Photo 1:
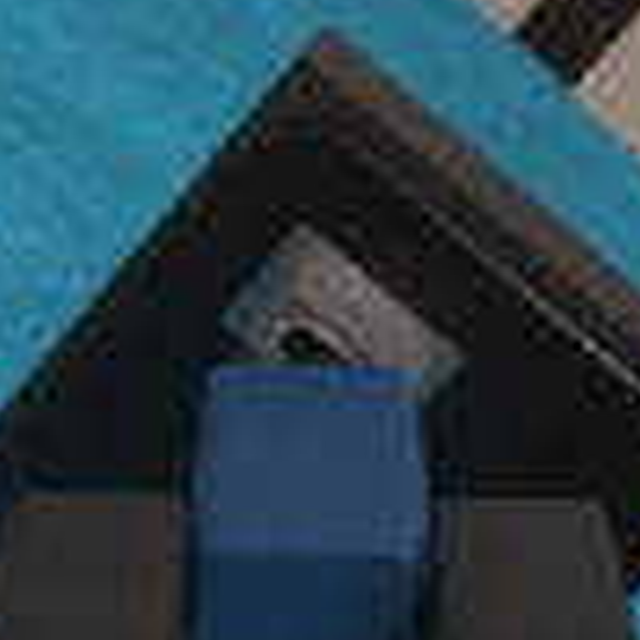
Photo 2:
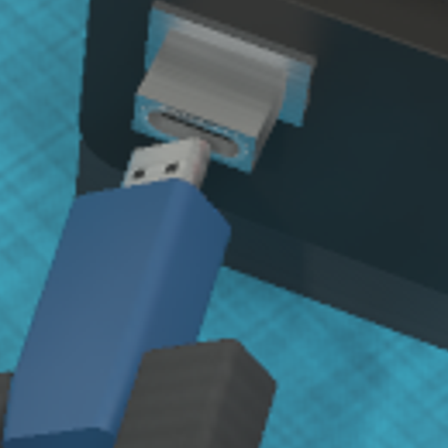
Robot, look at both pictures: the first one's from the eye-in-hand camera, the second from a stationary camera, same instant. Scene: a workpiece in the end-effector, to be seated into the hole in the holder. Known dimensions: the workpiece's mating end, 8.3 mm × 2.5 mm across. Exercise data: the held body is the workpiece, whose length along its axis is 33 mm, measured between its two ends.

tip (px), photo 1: (310, 378)
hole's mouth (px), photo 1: (330, 374)
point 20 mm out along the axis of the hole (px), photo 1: (298, 476)
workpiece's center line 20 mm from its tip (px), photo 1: (308, 507)
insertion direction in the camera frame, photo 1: [0.10, -0.25, 0.96]
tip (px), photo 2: (172, 150)
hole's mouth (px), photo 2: (193, 133)
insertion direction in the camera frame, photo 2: [0.40, -0.74, 0.54]
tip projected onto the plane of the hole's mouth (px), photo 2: (181, 132)
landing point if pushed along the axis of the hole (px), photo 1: (314, 369)

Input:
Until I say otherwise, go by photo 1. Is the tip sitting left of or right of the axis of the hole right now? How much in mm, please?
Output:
1.2 mm left

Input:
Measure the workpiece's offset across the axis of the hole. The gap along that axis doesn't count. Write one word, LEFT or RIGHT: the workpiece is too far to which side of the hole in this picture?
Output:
LEFT

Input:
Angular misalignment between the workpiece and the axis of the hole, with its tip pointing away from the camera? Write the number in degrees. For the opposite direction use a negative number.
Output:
-2

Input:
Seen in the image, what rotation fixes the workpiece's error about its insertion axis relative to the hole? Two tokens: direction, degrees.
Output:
clockwise 39

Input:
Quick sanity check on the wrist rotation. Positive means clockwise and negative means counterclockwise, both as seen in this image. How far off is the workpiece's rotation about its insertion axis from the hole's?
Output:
-39°
